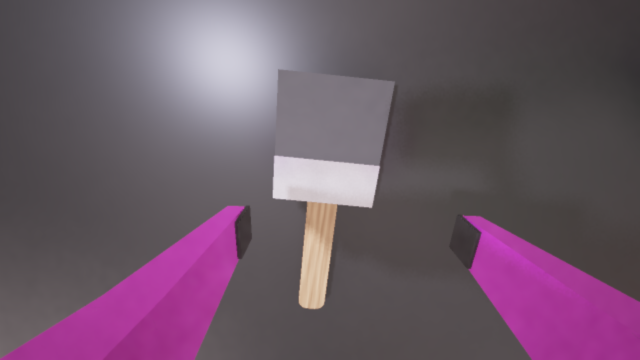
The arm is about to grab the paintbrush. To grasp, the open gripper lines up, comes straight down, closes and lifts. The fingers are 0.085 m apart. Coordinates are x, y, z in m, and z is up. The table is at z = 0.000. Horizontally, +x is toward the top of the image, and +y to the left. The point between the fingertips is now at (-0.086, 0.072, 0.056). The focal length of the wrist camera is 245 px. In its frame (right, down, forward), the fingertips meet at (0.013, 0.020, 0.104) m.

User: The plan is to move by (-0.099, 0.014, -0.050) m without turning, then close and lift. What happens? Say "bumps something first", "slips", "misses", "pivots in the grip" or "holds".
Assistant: slips

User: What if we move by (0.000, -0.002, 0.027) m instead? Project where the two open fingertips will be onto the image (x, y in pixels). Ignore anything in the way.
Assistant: (234, 264) and (502, 275)

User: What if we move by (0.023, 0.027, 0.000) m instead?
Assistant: (177, 169) and (394, 178)

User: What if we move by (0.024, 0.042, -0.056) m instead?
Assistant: (204, 141) and (344, 147)

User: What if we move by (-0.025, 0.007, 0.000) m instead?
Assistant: (240, 270) and (426, 278)
